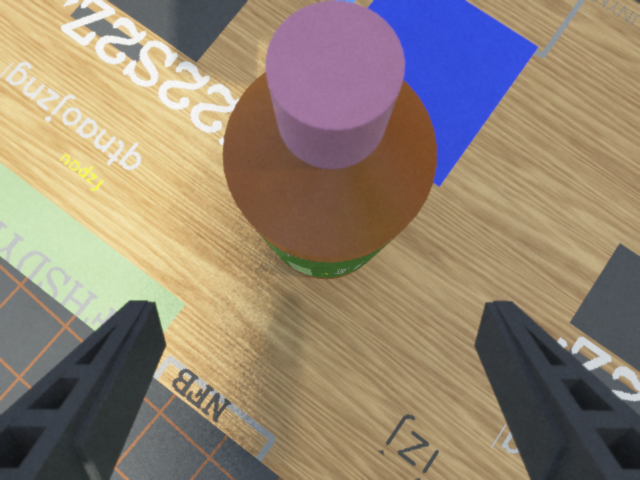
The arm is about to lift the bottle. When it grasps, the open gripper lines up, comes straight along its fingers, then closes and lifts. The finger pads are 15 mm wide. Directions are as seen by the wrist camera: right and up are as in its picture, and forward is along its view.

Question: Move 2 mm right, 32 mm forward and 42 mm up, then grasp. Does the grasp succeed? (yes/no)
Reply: yes
